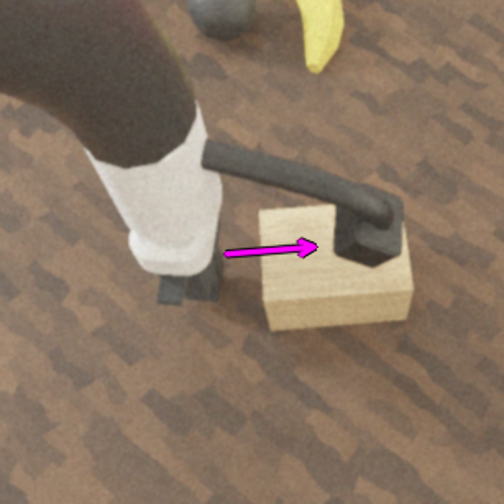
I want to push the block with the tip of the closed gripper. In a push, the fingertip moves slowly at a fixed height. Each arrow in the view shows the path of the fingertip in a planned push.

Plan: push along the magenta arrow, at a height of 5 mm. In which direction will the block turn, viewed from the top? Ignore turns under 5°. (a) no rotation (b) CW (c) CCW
b
